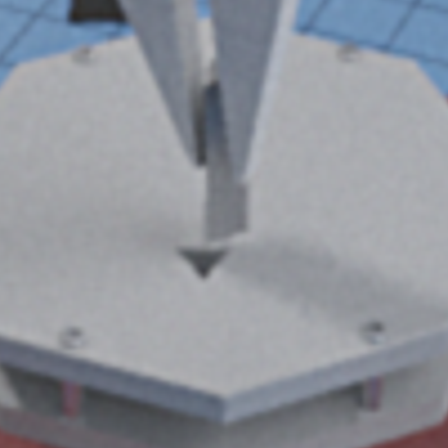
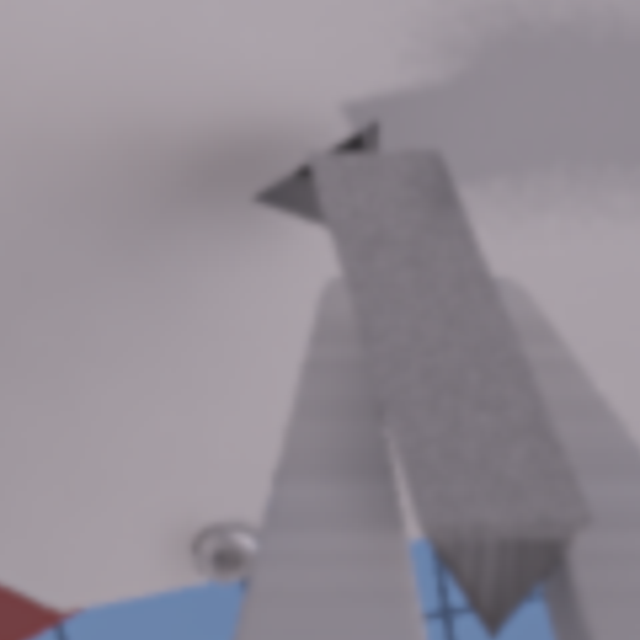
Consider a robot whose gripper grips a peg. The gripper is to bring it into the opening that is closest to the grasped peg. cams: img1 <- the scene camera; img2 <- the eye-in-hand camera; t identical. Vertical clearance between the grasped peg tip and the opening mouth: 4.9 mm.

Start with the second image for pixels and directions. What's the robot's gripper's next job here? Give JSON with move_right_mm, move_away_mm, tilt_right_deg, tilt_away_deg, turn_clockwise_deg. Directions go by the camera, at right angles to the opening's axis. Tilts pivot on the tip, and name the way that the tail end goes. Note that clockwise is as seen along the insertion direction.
{"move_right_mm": -2.5, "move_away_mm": 3.3, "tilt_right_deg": 0, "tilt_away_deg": 0, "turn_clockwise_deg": -35}
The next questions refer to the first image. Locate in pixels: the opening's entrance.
(203, 259)
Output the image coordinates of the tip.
(220, 232)
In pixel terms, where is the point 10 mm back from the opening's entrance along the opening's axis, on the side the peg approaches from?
(203, 220)
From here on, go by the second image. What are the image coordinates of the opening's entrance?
(336, 190)
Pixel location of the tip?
(369, 180)
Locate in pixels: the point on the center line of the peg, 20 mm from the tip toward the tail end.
(425, 344)
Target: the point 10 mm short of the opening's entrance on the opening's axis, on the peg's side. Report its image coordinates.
(359, 265)
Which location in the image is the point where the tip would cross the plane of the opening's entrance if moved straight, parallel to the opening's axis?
(357, 145)
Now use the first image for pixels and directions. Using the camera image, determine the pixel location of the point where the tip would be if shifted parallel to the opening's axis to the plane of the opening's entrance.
(219, 251)
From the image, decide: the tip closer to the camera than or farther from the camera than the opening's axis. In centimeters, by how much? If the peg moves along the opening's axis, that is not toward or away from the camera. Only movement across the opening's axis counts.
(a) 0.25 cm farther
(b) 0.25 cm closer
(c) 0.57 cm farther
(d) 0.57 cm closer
a
